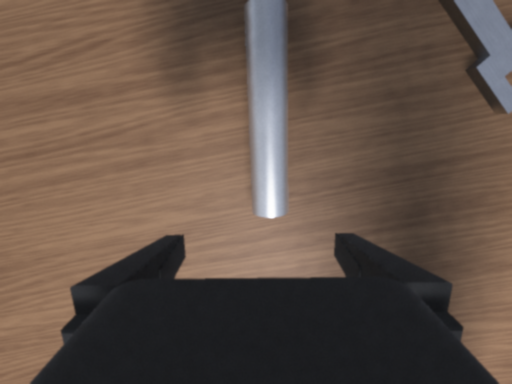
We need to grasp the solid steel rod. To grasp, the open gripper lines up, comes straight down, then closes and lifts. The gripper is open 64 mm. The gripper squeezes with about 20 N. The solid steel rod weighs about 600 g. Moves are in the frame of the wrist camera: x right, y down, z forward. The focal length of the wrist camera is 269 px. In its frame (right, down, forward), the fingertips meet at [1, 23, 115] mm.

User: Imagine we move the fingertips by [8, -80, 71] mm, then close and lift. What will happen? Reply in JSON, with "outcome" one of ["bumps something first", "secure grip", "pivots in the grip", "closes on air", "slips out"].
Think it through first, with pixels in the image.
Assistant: Open fingertips: [223, 109] and [315, 108]
Their height above the table: 11 mm
Way in: clear.
The fingers overlap it by 16 mm from their tips.
Width at the pads: 26 mm
Once gripped, the pads press on it head-on.
Weight: about 600 g
Center of mass: [268, 118], 6 mm horizontally from the middle of where it's gripped
The pads can hold that.
Answer: {"outcome": "secure grip"}

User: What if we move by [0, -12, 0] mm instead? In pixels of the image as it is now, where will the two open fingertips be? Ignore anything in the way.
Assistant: [184, 217] and [334, 216]

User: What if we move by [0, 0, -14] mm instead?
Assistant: [175, 253] and [345, 251]
